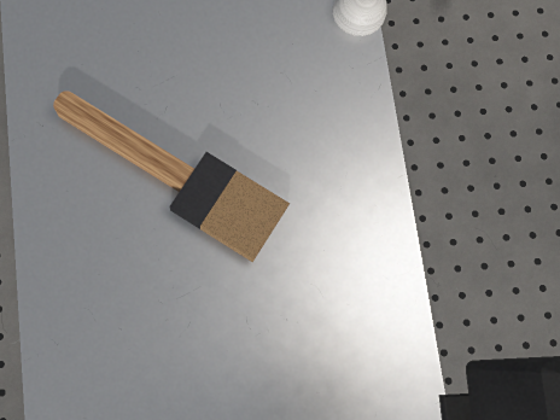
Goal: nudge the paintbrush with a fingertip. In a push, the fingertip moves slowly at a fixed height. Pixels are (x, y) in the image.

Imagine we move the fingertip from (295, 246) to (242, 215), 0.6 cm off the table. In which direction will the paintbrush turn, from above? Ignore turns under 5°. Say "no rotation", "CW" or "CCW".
no rotation
